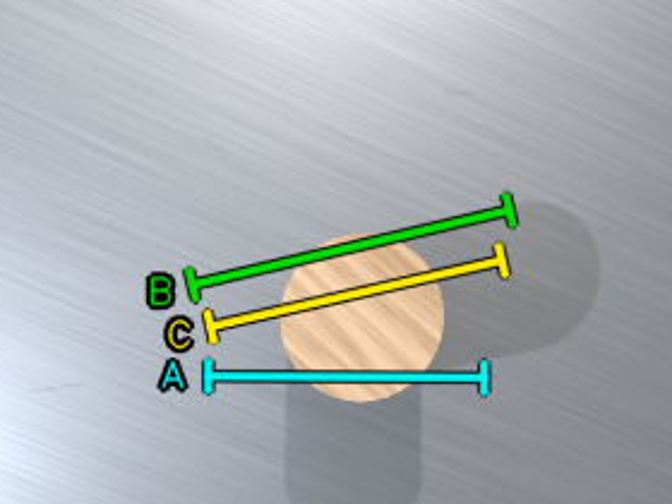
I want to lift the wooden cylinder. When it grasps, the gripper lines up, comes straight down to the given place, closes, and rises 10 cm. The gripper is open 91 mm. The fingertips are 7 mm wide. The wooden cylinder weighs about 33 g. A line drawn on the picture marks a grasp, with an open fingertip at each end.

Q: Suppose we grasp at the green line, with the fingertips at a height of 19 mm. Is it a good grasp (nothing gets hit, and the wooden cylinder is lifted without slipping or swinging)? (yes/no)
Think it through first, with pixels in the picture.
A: Open fingertips: [192, 284] and [509, 210]
Way in: clear.
The fingers overlap it by 20 mm from their tips.
They meet a corner or a slope.
That's too steep for friction to hold.
Answer: no
